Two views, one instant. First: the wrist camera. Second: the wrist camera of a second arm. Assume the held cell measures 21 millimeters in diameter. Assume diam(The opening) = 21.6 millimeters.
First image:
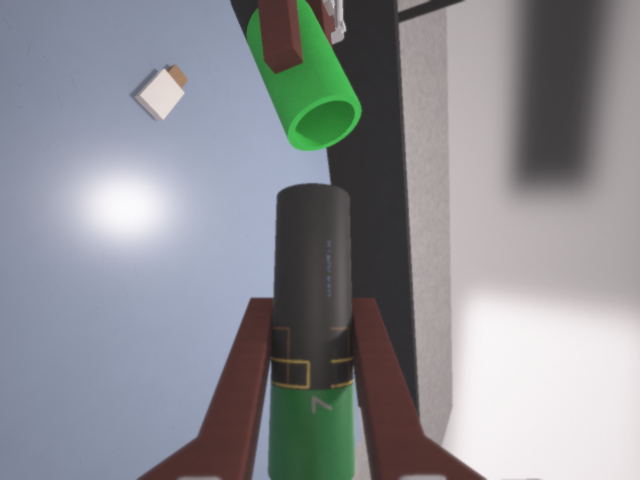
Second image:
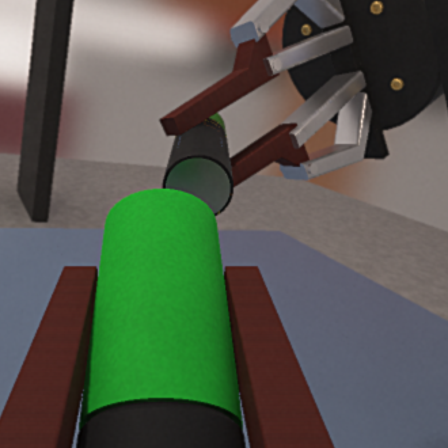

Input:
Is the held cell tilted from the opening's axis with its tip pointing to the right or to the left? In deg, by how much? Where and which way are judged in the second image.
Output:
5 degrees left
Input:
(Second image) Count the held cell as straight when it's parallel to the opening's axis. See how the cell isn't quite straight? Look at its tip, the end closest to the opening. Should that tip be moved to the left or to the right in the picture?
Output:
Right
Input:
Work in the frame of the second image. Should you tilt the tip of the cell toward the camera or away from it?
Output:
away
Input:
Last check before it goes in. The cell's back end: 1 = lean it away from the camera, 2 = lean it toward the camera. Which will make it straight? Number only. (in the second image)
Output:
2
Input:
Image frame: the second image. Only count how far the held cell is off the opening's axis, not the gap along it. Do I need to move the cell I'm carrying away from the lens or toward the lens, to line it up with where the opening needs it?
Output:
I need to move it toward the lens.
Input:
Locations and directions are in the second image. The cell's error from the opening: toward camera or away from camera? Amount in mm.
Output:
Away from camera, 10.9 mm.
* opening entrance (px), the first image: (324, 125)
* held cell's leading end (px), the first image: (312, 197)
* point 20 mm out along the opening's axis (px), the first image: (348, 176)
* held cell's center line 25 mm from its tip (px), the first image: (312, 283)
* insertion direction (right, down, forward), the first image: [-0.37, -0.89, 0.26]
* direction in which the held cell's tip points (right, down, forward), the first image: [0.00, -0.97, 0.23]
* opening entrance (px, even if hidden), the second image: (160, 229)
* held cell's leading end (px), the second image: (197, 188)
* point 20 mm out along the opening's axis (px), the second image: (160, 173)
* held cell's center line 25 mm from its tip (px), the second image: (199, 162)
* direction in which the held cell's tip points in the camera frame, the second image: [-0.10, 0.36, -0.93]
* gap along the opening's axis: 2.51 cm
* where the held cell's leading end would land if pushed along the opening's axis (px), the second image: (204, 257)
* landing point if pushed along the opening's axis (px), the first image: (283, 128)
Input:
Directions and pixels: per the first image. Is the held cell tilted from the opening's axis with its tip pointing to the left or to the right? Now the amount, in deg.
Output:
22 degrees right
